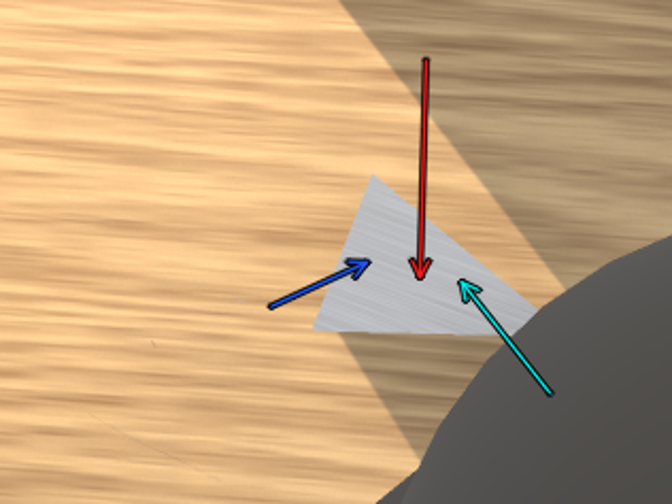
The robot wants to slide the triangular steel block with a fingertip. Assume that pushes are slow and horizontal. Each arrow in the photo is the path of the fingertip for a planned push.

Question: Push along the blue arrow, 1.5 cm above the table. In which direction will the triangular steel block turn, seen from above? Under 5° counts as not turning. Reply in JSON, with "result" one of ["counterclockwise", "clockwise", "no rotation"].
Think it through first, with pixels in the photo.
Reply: The push goes from (270, 306) to (366, 262).
In the photo, it goes mostly right.
The center of mass is at (421, 281).
The push's line passes above the center of mass.
Pushing right, above the center of mass, turns it clockwise.
Answer: {"result": "clockwise"}
